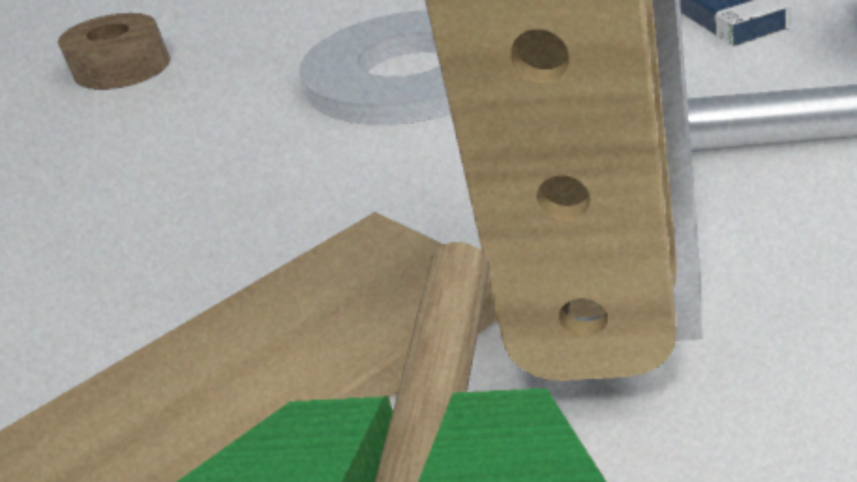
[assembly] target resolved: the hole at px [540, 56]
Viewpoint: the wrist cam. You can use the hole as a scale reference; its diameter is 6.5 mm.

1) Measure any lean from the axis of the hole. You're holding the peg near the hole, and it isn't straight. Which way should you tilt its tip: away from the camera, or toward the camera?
away

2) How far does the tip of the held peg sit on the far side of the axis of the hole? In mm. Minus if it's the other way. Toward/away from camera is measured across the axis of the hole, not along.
8
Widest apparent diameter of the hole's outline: 60 px
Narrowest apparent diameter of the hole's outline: 52 px
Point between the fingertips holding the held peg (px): (428, 415)
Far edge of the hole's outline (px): (533, 81)
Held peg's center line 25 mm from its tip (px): (417, 464)
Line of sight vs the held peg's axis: 40°
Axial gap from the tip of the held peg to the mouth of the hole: 31 mm
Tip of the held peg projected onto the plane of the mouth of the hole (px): (500, 109)
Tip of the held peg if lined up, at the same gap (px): (507, 206)
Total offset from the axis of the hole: 8 mm
